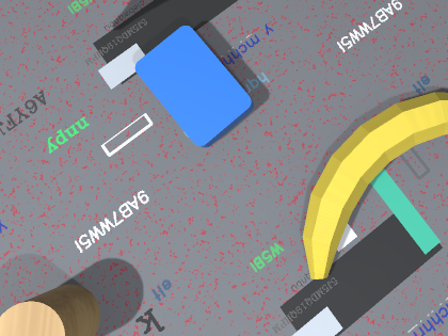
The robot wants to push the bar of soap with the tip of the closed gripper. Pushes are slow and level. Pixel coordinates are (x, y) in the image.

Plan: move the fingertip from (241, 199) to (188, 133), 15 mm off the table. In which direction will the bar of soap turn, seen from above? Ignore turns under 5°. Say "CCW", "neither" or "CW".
CW
